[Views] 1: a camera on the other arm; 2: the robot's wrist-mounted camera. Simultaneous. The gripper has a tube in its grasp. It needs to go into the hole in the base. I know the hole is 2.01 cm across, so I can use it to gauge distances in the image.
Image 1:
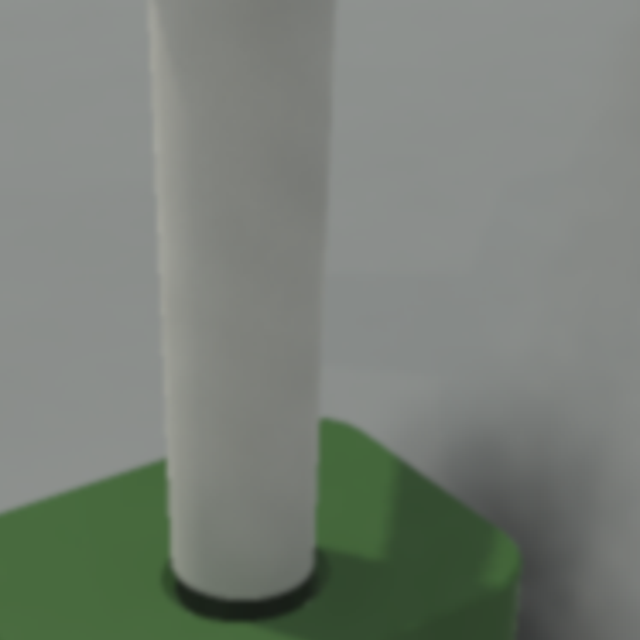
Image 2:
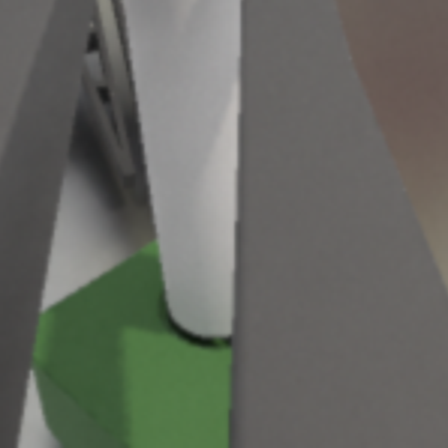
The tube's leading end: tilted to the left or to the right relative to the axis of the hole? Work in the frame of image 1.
left
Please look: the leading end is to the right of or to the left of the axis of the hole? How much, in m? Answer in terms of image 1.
0.000 m
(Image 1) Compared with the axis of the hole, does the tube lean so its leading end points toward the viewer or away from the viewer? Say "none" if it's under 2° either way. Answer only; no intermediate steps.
none
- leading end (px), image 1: (242, 558)
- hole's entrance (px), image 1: (245, 572)
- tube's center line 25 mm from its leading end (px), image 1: (242, 391)
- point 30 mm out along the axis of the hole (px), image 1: (229, 373)
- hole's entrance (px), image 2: (215, 305)
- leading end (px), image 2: (217, 299)
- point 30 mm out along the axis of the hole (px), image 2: (215, 207)
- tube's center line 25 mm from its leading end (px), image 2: (208, 219)
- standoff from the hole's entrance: 0.002 m
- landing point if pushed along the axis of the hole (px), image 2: (217, 305)
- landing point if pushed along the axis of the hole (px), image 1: (243, 572)
